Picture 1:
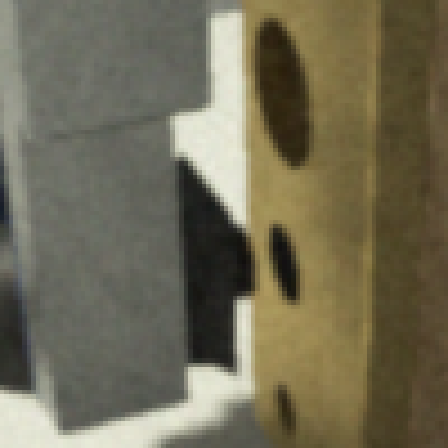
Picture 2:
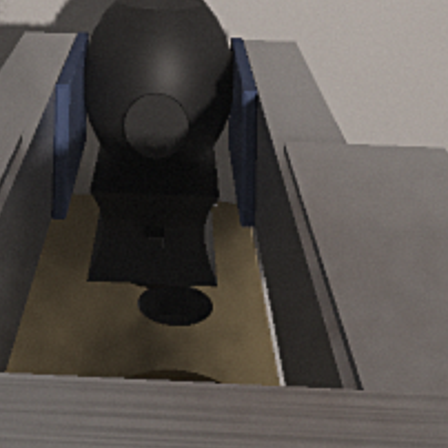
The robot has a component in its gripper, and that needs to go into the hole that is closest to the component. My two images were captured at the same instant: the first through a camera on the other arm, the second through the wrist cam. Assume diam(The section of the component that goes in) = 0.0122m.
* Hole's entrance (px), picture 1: (284, 264)
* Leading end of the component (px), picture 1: (244, 258)
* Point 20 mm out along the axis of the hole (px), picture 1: (167, 291)
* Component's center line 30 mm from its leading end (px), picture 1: (59, 302)
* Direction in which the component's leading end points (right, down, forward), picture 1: [0.90, -0.28, 0.33]
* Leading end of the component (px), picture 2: (153, 270)
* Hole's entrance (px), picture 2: (175, 304)
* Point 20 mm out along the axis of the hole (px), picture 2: (179, 190)
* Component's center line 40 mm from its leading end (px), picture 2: (159, 36)
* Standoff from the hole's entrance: 9 mm
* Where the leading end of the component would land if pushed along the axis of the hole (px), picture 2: (151, 320)
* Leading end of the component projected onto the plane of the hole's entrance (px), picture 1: (293, 247)
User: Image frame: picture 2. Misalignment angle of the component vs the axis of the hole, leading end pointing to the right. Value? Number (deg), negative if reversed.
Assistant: 1
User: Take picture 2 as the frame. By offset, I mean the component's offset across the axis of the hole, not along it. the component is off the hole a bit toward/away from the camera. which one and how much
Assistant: toward, 5 mm
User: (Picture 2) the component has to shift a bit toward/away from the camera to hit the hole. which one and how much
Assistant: away, 5 mm
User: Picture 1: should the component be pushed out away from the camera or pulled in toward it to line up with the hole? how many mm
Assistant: pushed out away from the camera, 6 mm
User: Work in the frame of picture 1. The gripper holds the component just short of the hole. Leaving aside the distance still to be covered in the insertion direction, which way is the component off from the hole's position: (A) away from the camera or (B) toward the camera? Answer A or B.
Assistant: B
